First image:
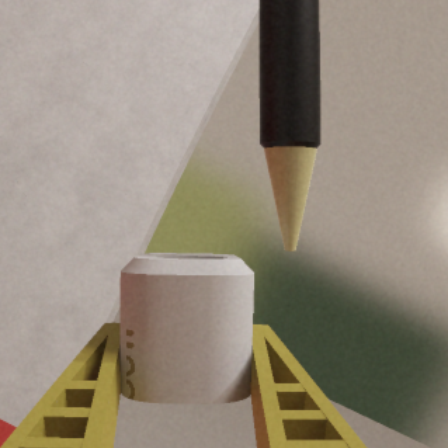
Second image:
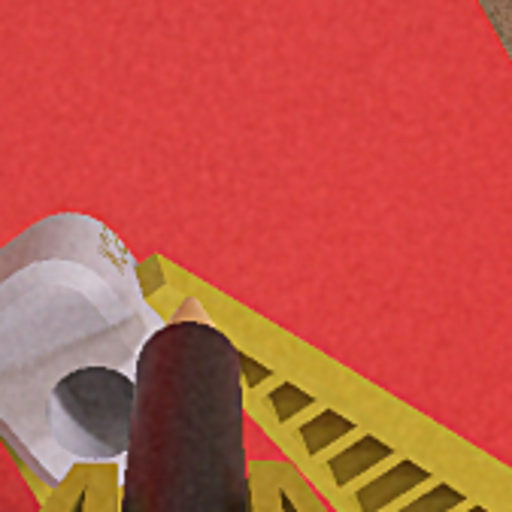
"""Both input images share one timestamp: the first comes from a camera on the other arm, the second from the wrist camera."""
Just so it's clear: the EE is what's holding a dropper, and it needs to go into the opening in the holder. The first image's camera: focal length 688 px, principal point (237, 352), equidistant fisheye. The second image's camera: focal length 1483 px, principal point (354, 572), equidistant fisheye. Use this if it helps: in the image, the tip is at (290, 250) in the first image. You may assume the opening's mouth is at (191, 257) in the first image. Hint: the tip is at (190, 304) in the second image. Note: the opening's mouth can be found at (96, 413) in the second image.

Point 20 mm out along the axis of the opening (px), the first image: (194, 148)
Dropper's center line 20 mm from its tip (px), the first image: (290, 146)
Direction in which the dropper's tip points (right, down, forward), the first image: [0.00, 0.98, 0.20]
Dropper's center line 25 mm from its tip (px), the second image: (187, 386)
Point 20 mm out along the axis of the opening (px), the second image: (87, 481)
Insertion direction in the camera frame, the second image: [-0.10, -0.49, 0.87]
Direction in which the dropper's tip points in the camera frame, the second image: [-0.09, -0.52, 0.85]
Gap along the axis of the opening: 1.5 mm
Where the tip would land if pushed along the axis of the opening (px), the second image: (190, 300)
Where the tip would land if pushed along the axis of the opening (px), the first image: (290, 258)
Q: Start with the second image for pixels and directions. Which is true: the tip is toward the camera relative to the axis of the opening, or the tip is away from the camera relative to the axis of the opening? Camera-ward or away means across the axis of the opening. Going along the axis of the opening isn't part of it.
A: Toward
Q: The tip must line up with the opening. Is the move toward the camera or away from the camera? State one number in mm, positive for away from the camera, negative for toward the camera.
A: 16.2
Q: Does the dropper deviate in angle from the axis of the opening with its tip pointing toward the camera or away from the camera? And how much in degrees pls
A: 2° toward
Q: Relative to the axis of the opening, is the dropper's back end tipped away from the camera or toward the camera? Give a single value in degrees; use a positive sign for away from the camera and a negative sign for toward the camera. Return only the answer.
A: 2
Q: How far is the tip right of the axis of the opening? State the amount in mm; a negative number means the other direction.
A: 10.9
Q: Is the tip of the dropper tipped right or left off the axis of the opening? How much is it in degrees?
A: 1° right
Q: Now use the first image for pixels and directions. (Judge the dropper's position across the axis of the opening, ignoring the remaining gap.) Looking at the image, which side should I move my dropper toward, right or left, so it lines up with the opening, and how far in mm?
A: Left, 18.4 mm
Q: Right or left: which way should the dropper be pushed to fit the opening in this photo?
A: It should be pushed to the left.
